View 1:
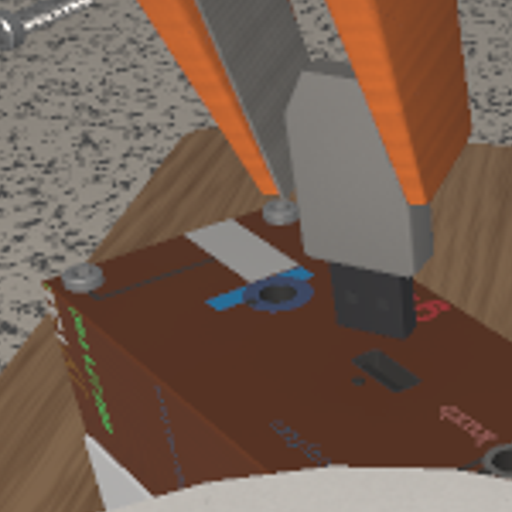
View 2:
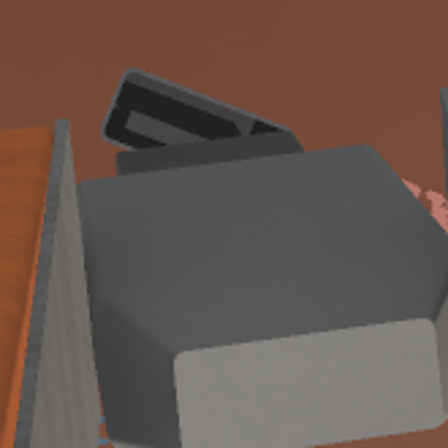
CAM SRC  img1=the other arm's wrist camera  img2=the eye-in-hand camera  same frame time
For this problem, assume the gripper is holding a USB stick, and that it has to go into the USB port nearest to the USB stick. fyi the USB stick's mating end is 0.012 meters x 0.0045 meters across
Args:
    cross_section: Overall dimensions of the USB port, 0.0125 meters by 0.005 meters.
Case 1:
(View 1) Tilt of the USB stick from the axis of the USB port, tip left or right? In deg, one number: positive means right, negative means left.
0
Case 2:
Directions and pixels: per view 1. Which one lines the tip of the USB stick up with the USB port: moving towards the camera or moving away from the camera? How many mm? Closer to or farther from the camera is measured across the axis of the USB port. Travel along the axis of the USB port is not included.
0 mm
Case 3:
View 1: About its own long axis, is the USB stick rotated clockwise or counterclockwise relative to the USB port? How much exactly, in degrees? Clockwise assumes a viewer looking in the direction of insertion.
counterclockwise, 28°
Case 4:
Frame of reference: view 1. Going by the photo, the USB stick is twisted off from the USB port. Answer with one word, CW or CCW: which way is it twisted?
CCW
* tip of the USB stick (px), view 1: (377, 326)
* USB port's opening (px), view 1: (385, 370)
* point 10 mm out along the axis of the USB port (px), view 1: (380, 316)
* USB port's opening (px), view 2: (196, 133)
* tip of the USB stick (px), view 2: (206, 173)
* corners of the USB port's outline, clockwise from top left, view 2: (128, 69), (289, 132), (263, 197), (101, 135)
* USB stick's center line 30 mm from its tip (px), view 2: (277, 321)
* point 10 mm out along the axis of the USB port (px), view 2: (213, 168)
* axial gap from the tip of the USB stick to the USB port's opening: 8 mm
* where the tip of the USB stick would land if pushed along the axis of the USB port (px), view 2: (192, 143)
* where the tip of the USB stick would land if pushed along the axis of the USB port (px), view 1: (382, 372)
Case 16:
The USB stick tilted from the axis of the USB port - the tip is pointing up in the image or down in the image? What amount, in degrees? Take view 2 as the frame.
0°
